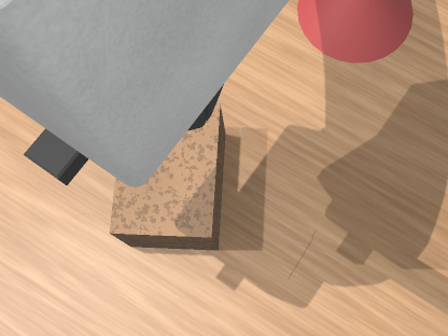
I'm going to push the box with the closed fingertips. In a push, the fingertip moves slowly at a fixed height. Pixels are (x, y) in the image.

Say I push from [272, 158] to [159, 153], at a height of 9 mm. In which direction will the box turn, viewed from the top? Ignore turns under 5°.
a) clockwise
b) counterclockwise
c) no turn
b

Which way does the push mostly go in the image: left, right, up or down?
left
